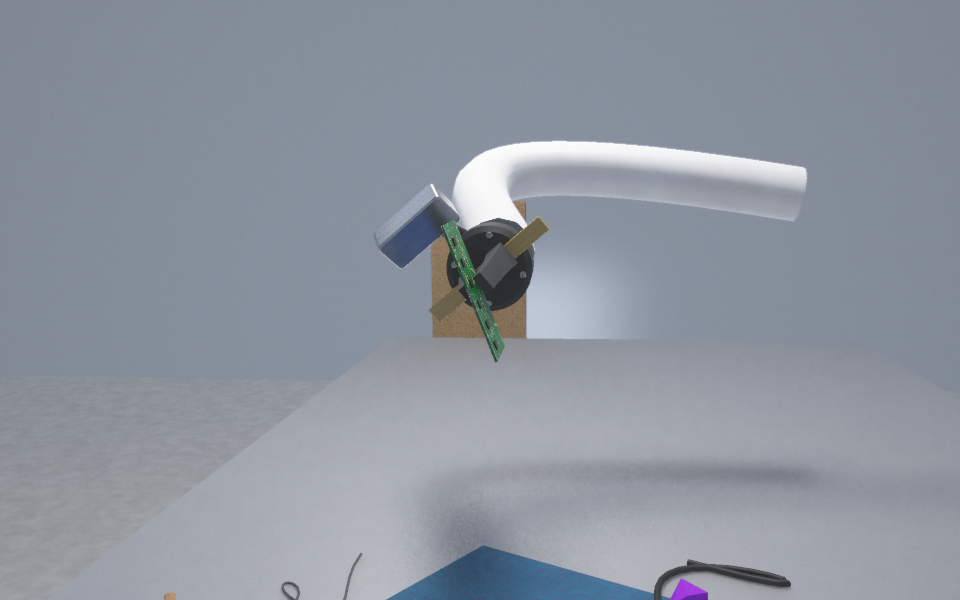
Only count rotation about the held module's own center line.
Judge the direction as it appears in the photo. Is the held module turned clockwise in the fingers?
yes
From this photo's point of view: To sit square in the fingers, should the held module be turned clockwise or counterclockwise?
counterclockwise
